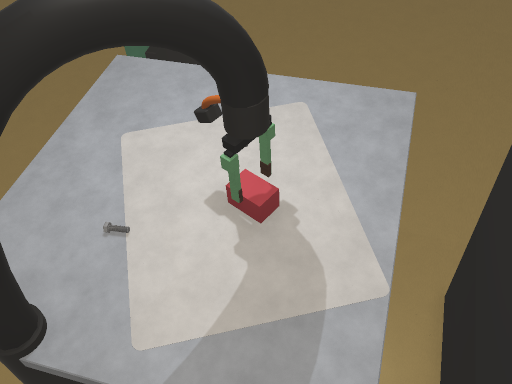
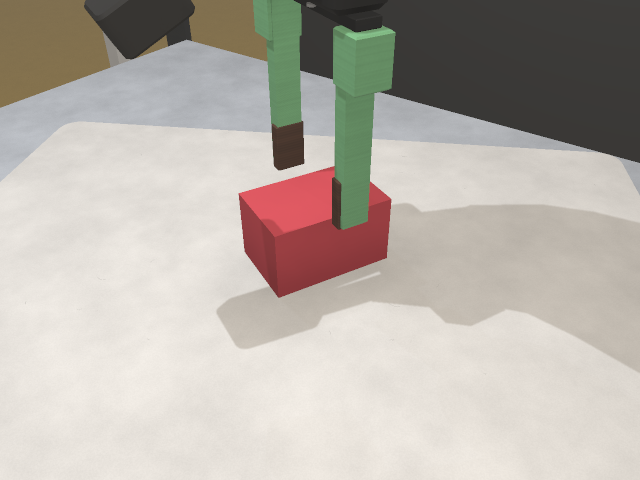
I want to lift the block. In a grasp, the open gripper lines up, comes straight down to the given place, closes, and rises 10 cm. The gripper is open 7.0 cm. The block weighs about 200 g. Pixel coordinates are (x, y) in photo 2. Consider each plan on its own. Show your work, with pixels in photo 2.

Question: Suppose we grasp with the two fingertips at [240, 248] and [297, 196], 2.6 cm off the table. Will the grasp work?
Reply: Way in: clear.
The fingers overlap it by 2.3 cm from their tips.
They meet a corner or a slope.
That's too steep for friction to hold.
Answer: No.

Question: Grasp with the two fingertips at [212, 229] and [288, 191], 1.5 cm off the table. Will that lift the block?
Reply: Way in: clear.
Between the pads: nothing. They close 1.1 cm to the side of it.
Answer: No.

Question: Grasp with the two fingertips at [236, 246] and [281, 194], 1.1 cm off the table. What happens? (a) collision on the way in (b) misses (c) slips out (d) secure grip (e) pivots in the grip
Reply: Way in: clear.
The fingers overlap it by 3.7 cm from their tips.
They meet a corner or a slope.
That's too steep for friction to hold.
Answer: c

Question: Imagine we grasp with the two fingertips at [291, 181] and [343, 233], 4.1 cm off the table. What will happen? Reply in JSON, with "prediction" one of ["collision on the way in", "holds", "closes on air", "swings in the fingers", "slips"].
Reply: Way in: clear.
The fingers overlap it by 0.7 cm from their tips.
Width at the pads: 5.4 cm
Once gripped, the pads press on it head-on.
Weight: about 200 g
Center of mass: [314, 226], 0.1 cm horizontally from the middle of where it's gripped
The pads can hold that.
Answer: {"prediction": "holds"}

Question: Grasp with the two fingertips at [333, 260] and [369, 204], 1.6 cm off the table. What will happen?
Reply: Way in: a finger hits the block at [320, 216].
Answer: A finger hits the block on the way in.

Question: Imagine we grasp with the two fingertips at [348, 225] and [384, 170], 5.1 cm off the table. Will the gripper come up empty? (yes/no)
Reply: Way in: clear.
Between the pads: nothing. They close 0.3 cm short of it.
Answer: yes

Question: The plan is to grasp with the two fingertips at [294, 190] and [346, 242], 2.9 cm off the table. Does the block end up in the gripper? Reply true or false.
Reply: Way in: clear.
The fingers overlap it by 1.9 cm from their tips.
Width at the pads: 5.4 cm
Once gripped, the pads press on it head-on.
Weight: about 200 g
Center of mass: [314, 226], 0.6 cm horizontally from the middle of where it's gripped
The pads can hold that.
Answer: true

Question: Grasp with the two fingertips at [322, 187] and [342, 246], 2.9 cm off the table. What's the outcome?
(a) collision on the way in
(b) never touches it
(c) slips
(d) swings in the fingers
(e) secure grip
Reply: Way in: clear.
The fingers overlap it by 1.9 cm from their tips.
Width at the pads: 6.3 cm
Once gripped, the pads press on it about 15° from head-on.
Weight: about 200 g
Center of mass: [314, 226], 1.3 cm horizontally from the middle of where it's gripped
The pads can hold that.
Answer: e
